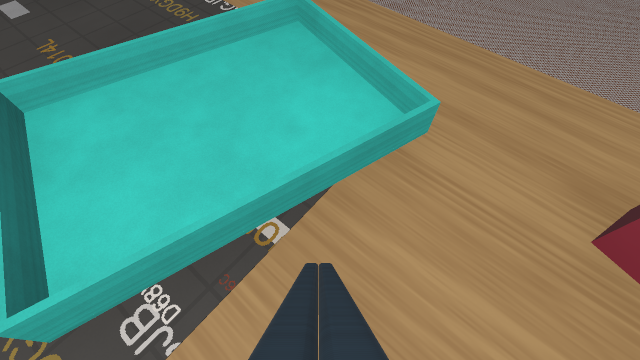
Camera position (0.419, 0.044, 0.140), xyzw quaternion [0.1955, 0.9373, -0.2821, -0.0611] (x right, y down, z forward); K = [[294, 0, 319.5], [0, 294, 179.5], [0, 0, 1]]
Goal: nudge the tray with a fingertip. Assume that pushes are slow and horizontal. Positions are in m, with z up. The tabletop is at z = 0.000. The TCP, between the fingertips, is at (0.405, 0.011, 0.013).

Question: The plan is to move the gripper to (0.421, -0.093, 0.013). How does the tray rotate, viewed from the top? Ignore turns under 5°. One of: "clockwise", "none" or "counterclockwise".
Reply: none

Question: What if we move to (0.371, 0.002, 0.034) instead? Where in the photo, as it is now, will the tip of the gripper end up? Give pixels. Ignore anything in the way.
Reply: (384, 205)

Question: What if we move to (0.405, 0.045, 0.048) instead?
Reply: (368, 351)
